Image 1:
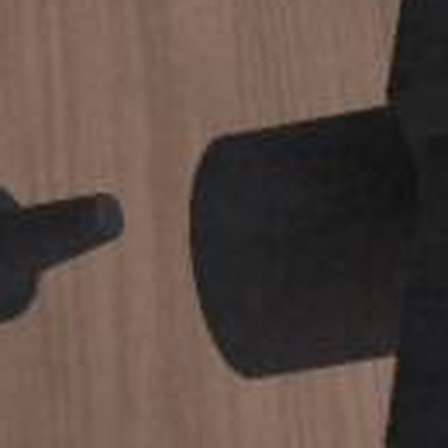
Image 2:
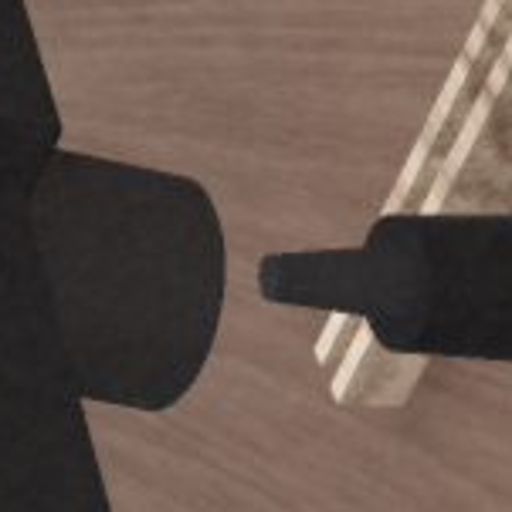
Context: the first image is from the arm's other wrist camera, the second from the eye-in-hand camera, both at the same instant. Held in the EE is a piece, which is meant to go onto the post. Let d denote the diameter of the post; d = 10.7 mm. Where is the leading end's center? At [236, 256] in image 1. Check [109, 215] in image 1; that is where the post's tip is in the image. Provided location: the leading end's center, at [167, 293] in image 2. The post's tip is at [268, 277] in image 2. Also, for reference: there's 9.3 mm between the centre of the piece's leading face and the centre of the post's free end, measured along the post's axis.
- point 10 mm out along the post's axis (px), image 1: [239, 175]
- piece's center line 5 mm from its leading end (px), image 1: [310, 243]
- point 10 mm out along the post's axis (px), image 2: [129, 272]
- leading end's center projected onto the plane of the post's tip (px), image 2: [303, 298]
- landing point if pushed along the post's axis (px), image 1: [111, 293]
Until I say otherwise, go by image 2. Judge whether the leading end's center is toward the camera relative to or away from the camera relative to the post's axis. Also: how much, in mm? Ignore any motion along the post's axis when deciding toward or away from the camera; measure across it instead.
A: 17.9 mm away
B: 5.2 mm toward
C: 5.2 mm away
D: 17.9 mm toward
B
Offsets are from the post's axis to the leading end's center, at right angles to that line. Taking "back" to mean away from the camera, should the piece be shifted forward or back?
back
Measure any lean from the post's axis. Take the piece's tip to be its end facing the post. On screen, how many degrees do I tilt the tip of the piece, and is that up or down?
9.0°, up
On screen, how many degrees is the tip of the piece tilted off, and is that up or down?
9.0°, down
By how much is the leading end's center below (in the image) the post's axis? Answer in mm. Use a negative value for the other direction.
1.3
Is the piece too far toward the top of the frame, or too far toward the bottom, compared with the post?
Too far toward the bottom
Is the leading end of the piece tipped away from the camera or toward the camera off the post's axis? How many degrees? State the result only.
away, 5.0 deg
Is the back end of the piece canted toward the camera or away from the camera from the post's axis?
toward
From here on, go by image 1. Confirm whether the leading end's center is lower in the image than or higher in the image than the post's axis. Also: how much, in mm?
lower, 4.9 mm
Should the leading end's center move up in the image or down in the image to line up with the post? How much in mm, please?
up, 4.9 mm
